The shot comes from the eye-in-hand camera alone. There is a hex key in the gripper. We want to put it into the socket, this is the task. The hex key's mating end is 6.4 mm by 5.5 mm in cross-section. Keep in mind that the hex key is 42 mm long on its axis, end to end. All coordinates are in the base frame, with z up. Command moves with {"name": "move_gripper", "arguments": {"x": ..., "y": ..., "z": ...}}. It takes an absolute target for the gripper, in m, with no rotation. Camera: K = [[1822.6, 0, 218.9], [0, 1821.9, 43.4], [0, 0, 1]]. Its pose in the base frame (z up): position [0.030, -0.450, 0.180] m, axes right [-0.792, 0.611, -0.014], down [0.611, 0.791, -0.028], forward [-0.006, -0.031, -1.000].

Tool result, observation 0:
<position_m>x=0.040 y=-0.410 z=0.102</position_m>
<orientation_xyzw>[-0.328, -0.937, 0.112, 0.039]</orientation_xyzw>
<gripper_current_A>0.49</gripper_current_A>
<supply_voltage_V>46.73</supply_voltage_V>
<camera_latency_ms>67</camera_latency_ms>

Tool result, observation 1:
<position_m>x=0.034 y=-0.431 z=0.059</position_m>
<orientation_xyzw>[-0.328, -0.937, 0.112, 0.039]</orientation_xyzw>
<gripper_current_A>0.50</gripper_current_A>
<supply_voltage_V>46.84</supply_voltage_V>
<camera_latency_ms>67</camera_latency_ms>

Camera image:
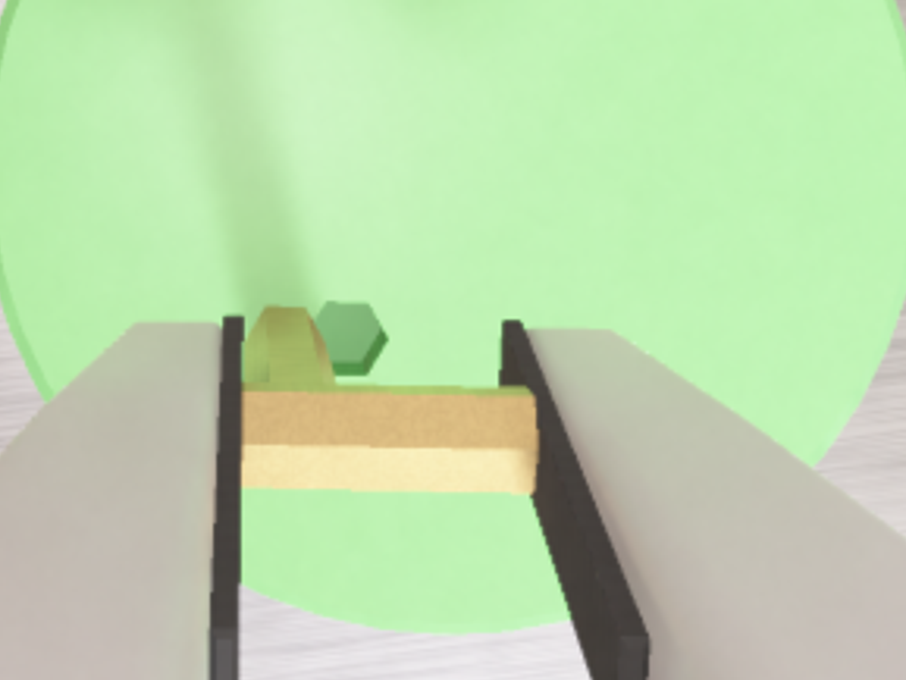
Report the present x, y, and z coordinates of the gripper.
x=0.034 y=-0.431 z=0.059
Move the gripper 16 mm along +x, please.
{"name": "move_gripper", "arguments": {"x": 0.050, "y": -0.431, "z": 0.059}}
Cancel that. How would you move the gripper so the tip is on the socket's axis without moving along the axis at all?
{"name": "move_gripper", "arguments": {"x": 0.030, "y": -0.428, "z": 0.059}}
